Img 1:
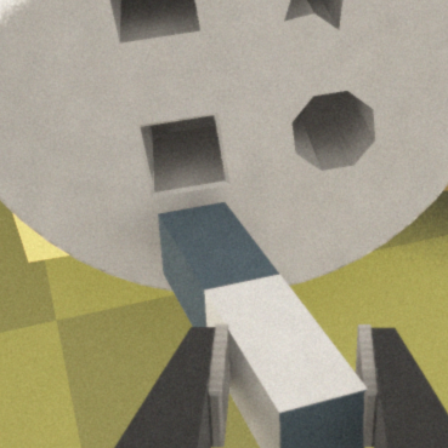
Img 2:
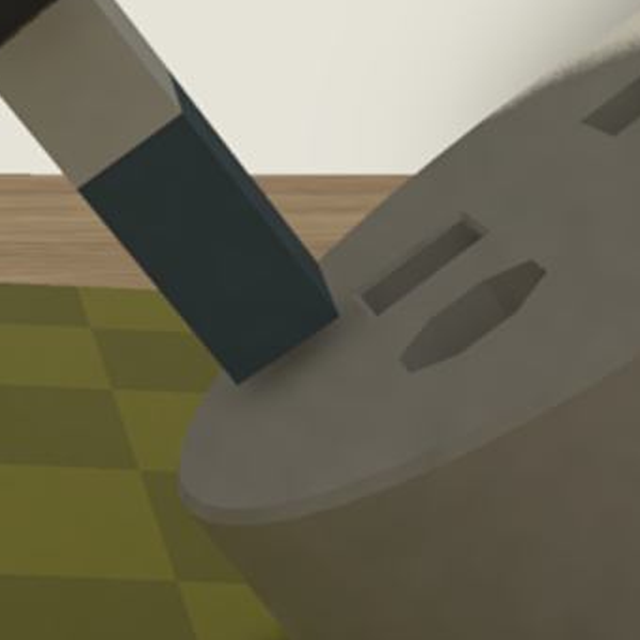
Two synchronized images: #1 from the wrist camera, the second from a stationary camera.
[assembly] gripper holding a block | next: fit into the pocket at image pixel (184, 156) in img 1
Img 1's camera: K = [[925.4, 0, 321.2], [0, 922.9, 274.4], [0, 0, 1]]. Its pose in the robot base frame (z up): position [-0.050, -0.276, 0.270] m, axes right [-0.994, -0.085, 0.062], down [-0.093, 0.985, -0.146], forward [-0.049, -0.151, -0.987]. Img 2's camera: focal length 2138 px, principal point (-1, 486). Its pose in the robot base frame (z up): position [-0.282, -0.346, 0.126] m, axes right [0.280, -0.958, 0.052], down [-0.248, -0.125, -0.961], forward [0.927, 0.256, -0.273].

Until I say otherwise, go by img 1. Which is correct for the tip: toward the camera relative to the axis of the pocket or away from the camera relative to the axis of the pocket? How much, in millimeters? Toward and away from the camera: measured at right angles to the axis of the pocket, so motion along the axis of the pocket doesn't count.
Away, 17.1 mm

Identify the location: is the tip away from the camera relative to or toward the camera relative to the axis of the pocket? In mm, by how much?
Away, 17.1 mm

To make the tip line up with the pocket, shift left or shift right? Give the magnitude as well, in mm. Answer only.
Left, 0.1 mm

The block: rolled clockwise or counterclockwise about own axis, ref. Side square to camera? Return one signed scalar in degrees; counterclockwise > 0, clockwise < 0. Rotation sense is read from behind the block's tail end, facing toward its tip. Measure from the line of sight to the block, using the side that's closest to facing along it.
-25.1

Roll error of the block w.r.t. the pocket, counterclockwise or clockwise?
Clockwise

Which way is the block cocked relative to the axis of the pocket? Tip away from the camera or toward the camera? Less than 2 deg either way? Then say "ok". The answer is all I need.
ok

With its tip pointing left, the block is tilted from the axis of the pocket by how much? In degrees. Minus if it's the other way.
+13.9

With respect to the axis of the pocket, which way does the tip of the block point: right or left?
Left
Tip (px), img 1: (193, 237)
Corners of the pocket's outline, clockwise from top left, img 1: (140, 128), (214, 116), (226, 182), (154, 194)
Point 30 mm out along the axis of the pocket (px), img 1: (192, 228)
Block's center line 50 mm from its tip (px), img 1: (280, 370)
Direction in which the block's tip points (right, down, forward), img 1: [-0.40, -0.48, 0.78]
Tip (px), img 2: (279, 324)
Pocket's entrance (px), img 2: (417, 263)
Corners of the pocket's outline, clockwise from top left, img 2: (356, 291), (458, 214), (483, 234), (375, 315)
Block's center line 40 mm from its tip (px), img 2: (79, 72)
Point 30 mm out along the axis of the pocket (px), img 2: (265, 60)
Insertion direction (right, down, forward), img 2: [0.62, 0.75, 0.21]
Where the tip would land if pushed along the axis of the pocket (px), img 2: (299, 350)
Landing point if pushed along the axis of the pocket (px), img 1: (192, 228)

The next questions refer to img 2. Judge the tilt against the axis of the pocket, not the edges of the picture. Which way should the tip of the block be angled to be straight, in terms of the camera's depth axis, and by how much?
Toward the camera, 13.9°
